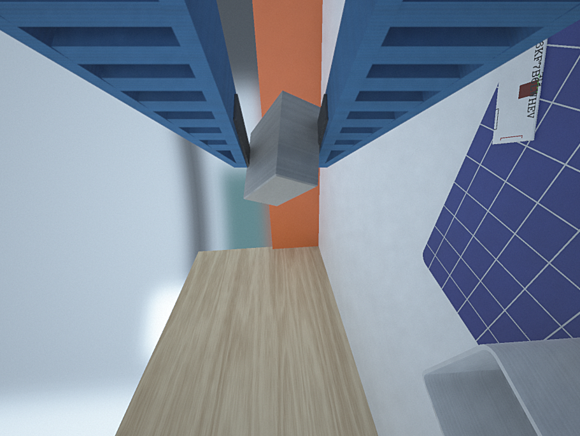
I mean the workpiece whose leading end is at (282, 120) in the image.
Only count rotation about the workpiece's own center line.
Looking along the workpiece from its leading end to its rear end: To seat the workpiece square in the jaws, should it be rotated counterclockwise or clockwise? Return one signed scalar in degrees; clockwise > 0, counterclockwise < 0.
27
